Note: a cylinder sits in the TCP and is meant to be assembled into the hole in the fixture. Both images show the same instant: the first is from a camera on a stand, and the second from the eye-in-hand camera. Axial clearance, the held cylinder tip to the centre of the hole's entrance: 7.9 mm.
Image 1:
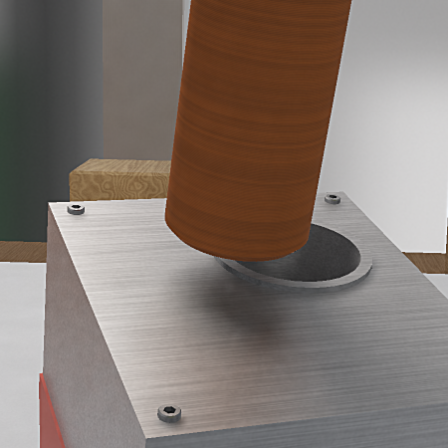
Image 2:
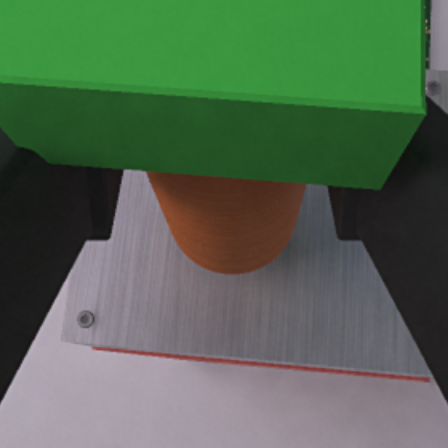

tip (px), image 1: (235, 233)
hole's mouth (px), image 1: (292, 248)
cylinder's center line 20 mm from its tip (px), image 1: (248, 146)
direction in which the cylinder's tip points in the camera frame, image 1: [-0.16, 0.90, 0.41]
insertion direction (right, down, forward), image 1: [-0.12, 0.90, 0.43]
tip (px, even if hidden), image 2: (232, 210)
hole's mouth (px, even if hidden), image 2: (214, 149)
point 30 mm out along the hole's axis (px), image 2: (210, 115)
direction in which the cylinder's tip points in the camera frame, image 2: [0.03, 0.39, 0.92]
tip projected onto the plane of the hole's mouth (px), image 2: (232, 215)
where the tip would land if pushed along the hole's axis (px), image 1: (232, 265)

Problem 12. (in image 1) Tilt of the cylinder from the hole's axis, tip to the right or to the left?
left

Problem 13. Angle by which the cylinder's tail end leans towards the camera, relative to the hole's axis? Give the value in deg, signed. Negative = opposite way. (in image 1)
-1

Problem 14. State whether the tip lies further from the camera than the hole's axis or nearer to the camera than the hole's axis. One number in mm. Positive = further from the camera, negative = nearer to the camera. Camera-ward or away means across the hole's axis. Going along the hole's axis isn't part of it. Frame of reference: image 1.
-12.1

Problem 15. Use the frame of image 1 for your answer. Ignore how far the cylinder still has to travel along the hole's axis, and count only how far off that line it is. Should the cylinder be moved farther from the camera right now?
Yes

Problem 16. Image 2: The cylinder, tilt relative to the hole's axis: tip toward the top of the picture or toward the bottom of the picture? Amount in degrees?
2° down

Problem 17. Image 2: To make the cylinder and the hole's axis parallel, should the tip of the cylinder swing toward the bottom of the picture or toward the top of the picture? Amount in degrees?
2° up
